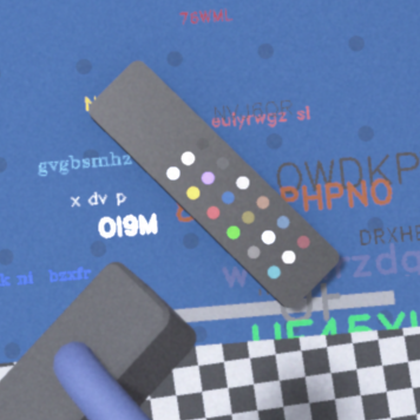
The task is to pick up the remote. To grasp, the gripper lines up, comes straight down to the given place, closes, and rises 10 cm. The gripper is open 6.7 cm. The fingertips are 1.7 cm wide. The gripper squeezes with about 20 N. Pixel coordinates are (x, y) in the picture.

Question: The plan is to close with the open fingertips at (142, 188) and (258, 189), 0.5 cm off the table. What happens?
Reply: A finger hits the remote on the way in.
